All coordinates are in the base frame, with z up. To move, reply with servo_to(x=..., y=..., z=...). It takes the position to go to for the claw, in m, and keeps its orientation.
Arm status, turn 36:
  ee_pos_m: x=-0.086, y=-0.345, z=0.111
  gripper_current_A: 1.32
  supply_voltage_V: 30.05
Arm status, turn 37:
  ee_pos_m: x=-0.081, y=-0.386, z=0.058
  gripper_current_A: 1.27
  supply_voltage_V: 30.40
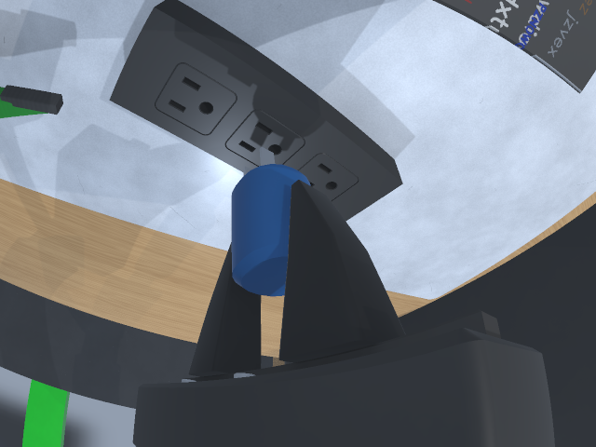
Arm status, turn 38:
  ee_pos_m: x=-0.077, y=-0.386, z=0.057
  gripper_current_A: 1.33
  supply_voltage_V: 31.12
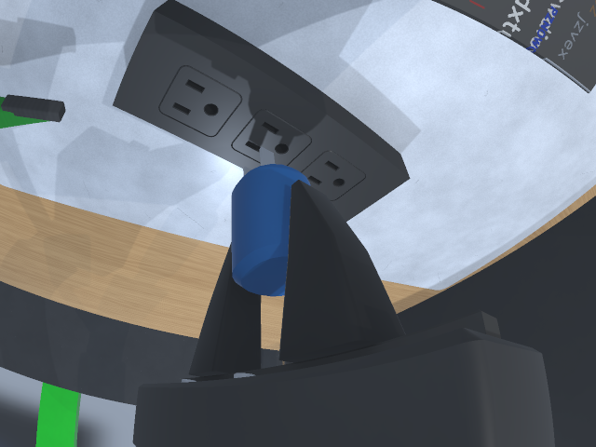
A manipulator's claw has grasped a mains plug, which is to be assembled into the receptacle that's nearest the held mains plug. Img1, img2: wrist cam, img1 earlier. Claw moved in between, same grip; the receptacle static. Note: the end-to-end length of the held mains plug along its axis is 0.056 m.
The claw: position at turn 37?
x=-0.081, y=-0.386, z=0.058

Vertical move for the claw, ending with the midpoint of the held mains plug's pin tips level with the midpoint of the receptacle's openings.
servo_to(x=-0.077, y=-0.386, z=0.049)
